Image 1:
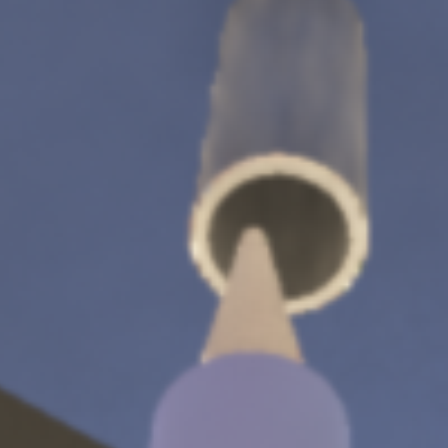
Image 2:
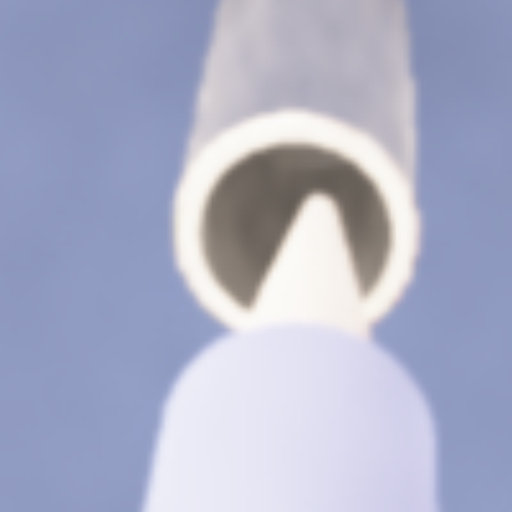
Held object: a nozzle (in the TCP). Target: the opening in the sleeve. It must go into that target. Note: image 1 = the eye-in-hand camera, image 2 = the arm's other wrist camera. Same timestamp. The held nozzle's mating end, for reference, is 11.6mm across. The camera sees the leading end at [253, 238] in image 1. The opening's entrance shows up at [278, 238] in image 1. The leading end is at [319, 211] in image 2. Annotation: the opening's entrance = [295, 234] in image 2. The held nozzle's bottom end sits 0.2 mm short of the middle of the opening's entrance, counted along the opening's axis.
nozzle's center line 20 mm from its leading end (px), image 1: [252, 335]
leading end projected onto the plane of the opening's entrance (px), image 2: [319, 211]
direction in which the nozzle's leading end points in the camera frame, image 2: [0.11, -0.26, 0.96]
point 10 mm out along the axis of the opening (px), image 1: [275, 286]
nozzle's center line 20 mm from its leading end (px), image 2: [309, 325]

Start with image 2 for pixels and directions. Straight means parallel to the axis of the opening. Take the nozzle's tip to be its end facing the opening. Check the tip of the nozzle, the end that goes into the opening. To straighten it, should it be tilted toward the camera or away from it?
Away from it

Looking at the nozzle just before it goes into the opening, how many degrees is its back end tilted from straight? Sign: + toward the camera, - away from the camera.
-2°
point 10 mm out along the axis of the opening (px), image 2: [291, 283]

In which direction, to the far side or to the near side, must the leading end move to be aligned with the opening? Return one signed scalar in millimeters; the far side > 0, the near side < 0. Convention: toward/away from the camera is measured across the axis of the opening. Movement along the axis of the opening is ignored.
1.9

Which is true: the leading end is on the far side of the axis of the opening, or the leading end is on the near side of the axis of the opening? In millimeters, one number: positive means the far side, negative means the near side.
-1.9

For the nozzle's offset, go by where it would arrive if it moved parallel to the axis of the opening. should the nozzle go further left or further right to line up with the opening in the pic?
further left

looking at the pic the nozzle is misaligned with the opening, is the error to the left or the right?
to the right
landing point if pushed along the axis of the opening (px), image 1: [253, 238]
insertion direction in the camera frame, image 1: [0.10, -0.40, 0.91]

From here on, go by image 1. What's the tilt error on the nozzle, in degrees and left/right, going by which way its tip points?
2° left

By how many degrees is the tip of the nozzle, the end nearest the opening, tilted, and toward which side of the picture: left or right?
2° to the left
